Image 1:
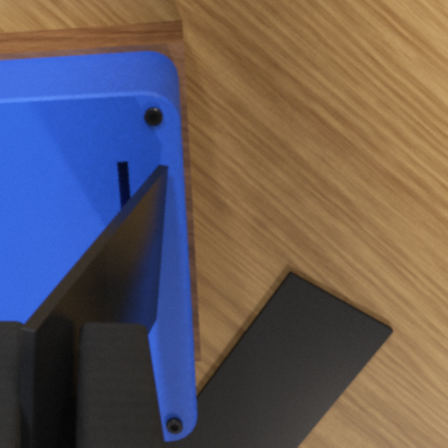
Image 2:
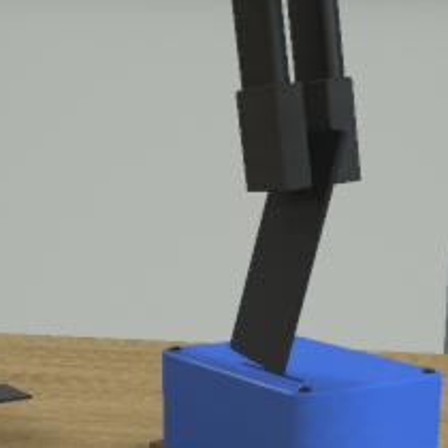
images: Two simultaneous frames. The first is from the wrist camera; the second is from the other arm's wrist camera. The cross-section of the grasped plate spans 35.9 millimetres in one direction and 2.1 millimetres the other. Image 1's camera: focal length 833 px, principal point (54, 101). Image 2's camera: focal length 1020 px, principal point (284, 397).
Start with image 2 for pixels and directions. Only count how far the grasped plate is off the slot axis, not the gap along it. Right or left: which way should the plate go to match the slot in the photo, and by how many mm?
Right, 5 mm

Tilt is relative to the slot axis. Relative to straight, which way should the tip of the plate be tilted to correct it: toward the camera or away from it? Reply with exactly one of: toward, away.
away

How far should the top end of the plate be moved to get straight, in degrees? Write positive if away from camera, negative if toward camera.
-2°

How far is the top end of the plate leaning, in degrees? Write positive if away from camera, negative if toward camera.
+2°

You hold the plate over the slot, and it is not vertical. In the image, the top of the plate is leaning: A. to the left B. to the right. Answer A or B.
B

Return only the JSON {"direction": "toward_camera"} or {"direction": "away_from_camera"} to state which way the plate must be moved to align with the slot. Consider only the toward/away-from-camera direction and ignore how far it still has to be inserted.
{"direction": "away_from_camera"}

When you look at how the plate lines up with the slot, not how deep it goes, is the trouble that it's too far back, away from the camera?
No
